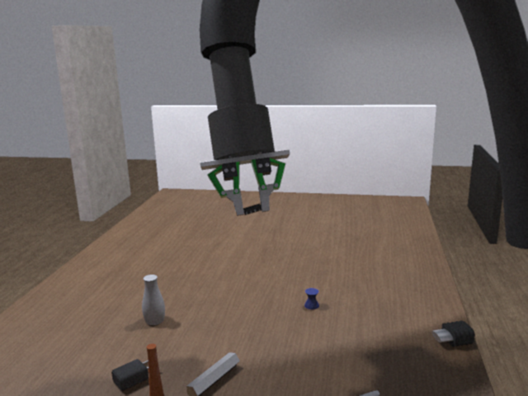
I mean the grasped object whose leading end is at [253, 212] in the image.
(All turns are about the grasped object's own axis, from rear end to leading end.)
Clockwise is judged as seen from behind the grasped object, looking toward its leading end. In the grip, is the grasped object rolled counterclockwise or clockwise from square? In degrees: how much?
clockwise, 8°
